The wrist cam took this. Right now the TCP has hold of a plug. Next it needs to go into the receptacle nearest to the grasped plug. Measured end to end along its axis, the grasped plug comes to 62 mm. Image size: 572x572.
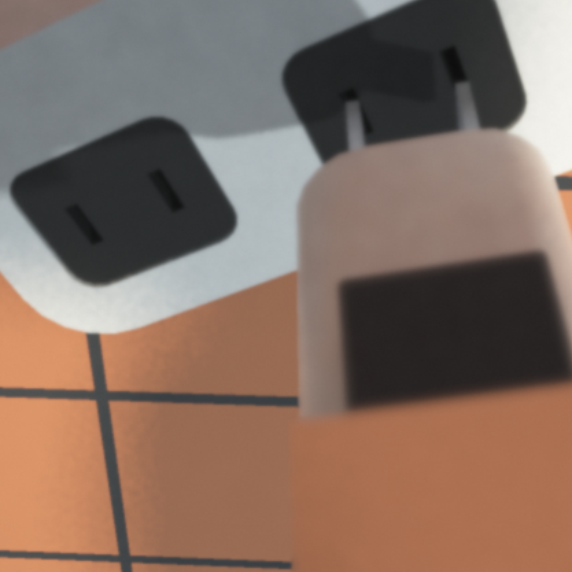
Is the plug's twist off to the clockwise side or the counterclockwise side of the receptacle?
clockwise
